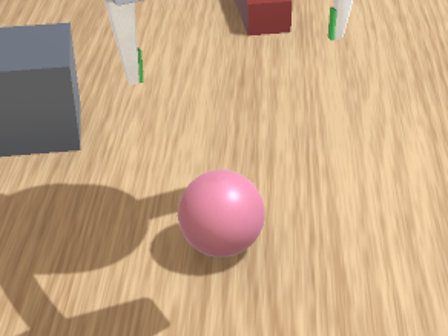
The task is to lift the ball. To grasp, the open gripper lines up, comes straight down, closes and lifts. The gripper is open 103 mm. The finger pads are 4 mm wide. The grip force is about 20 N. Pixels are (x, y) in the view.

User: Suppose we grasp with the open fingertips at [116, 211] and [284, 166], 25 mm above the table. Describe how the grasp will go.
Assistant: A finger catches its edge, and pushes it aside.
